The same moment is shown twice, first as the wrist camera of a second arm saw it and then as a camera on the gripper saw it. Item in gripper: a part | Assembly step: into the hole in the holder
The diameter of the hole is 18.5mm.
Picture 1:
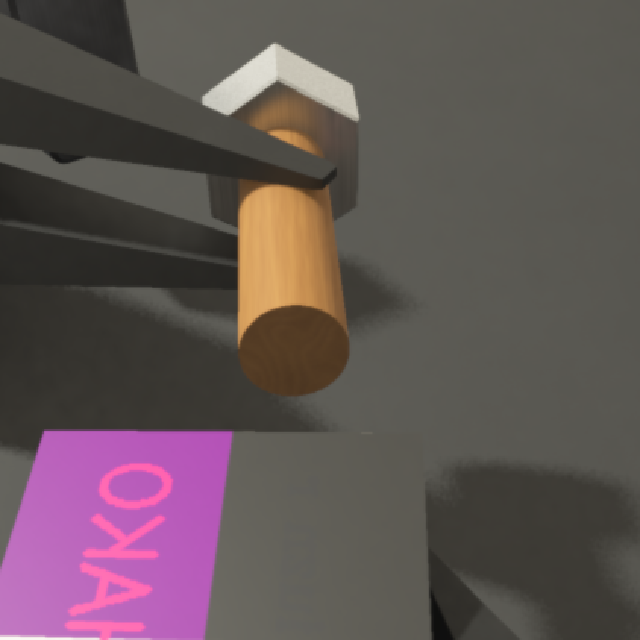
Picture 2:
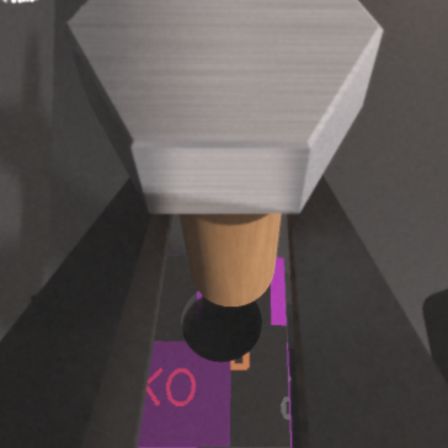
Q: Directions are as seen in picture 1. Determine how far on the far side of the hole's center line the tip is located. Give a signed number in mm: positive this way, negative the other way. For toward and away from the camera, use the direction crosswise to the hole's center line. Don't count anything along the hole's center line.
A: -0.9

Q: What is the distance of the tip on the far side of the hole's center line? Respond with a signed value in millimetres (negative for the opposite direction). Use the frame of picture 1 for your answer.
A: -0.9

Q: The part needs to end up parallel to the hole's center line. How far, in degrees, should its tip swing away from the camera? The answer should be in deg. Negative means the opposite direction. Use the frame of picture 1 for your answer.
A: 4

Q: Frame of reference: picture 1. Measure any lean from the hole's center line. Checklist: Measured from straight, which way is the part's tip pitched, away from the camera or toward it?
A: The tip is pitched 4° toward the camera.

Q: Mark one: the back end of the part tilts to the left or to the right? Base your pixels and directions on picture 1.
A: left

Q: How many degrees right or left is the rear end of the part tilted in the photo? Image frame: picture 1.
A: 5° left.
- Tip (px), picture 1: [294, 353]
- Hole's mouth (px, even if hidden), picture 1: [281, 512]
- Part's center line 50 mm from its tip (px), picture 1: [283, 186]
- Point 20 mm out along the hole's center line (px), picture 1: [290, 402]
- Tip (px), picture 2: [232, 264]
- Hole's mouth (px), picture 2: [221, 321]
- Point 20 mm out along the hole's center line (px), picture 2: [225, 284]
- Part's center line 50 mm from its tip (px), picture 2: [227, 132]
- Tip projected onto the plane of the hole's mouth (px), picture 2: [225, 321]
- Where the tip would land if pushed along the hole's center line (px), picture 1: [280, 508]
